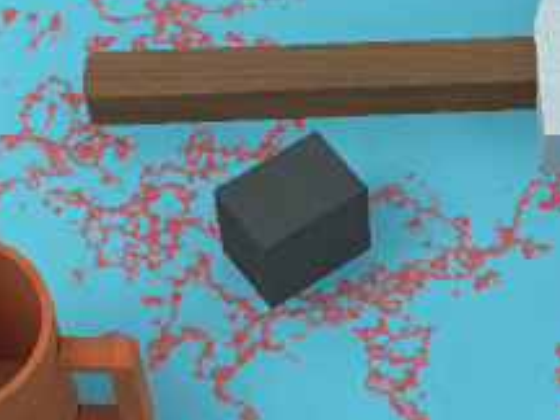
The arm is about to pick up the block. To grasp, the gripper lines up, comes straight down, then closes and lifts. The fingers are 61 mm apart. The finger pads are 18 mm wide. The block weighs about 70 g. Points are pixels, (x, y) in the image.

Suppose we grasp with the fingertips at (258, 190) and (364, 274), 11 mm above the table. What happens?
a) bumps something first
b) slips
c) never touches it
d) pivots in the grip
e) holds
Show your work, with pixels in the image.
Way in: clear.
The fingers overlap it by 33 mm from their tips.
Width at the pads: 38 mm
Once gripped, the pads press on it about 10° from head-on.
Weight: about 70 g
Center of mass: (293, 219), 5 mm horizontally from the middle of where it's gripped
The pads can hold that.
Answer: e
